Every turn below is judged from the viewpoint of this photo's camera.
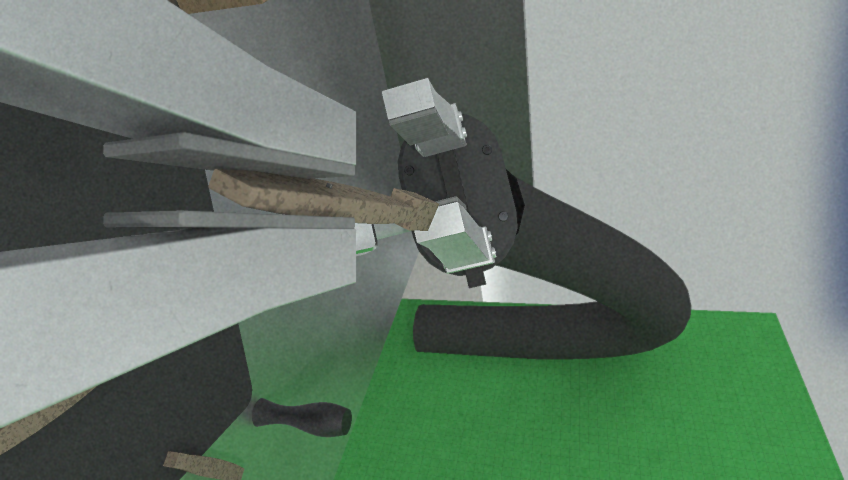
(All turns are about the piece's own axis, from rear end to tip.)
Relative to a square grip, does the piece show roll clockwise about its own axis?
yes
